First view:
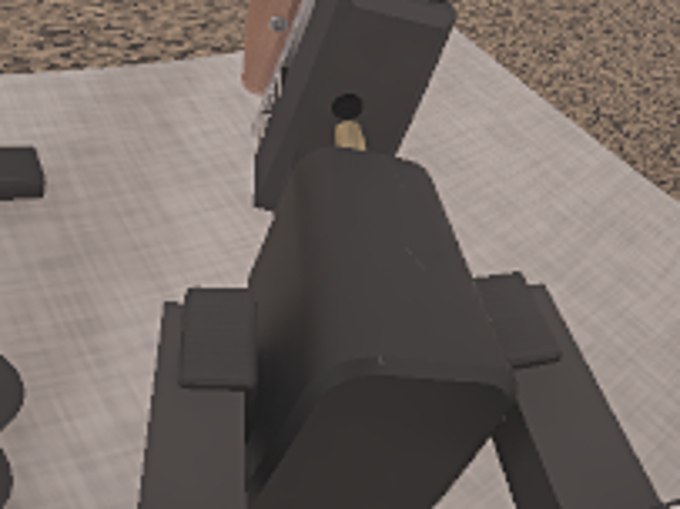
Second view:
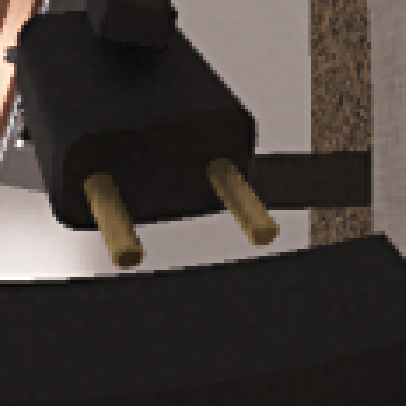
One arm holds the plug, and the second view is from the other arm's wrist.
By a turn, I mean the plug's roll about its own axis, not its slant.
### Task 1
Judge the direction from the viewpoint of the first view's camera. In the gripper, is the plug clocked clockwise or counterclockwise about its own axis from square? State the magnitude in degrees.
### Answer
15° clockwise

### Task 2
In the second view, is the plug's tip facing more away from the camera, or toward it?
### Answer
Toward

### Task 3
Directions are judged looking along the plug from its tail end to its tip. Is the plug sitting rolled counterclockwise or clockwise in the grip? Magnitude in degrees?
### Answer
15° clockwise
